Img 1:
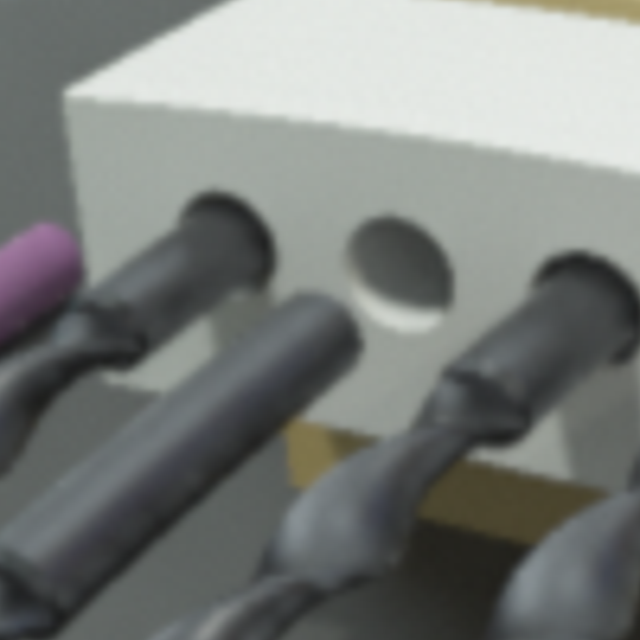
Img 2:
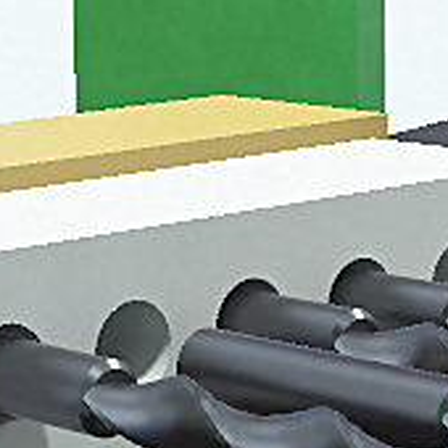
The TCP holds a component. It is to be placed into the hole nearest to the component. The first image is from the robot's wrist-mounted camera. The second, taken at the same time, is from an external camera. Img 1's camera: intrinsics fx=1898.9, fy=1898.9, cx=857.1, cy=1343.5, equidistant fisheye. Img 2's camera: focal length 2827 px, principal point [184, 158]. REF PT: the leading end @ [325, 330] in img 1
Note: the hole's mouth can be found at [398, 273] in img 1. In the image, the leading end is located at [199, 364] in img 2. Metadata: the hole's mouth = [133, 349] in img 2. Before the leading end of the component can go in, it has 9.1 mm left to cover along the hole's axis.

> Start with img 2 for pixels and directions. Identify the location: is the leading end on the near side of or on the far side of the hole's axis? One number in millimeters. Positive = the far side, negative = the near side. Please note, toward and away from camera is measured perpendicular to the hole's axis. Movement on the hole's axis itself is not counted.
0
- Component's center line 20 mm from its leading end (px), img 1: [143, 481]
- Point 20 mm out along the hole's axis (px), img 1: [231, 407]
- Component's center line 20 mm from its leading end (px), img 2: [358, 398]
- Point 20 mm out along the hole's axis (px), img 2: [283, 382]
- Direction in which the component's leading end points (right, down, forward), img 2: [-0.66, -0.09, 0.75]
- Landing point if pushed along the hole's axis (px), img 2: [133, 349]
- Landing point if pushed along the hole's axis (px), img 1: [398, 273]
